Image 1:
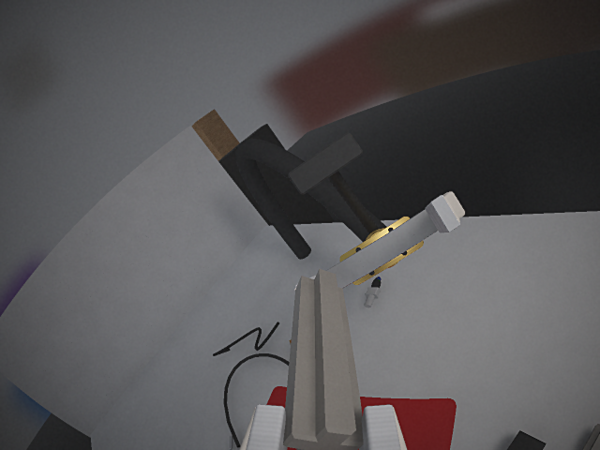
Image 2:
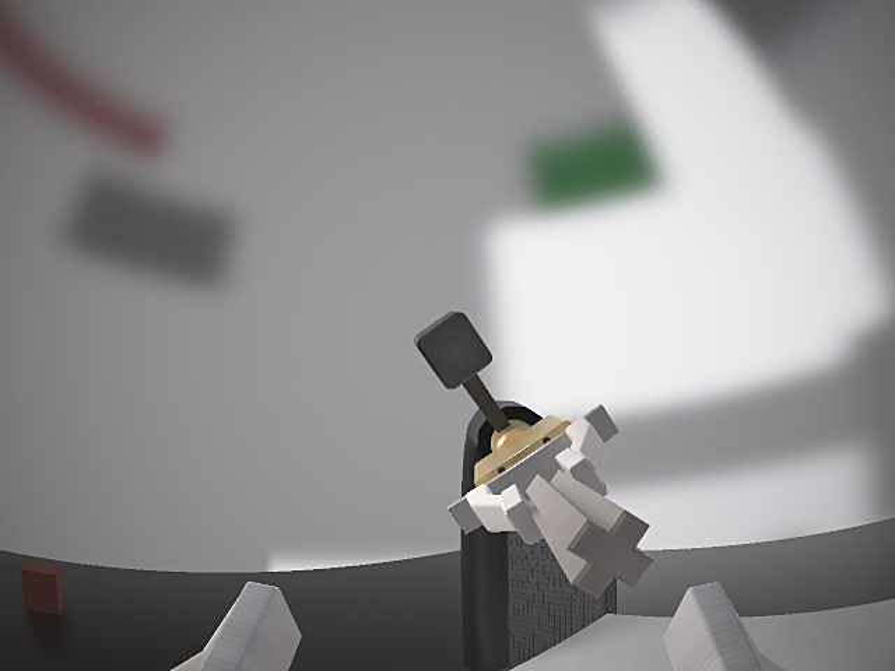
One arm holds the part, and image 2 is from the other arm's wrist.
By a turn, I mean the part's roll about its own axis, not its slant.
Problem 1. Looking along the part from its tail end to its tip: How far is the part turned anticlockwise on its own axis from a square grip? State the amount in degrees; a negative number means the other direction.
-22
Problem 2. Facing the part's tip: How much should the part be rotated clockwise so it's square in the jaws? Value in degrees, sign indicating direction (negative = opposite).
22
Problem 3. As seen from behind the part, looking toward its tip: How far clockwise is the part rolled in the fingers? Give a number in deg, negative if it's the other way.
22
